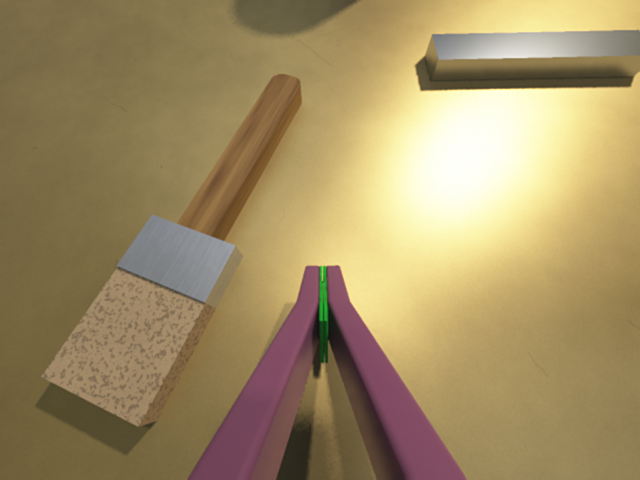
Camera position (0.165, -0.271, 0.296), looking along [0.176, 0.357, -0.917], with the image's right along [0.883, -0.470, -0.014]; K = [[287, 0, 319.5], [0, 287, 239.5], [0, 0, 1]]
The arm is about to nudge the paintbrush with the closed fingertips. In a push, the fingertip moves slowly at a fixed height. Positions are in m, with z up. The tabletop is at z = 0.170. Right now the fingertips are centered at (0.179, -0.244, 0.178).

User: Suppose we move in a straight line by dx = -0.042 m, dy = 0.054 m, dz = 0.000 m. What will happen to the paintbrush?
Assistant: It slides along with almost no turn.

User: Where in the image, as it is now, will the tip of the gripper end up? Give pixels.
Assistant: (188, 224)

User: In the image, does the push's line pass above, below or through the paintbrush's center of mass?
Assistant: Through it
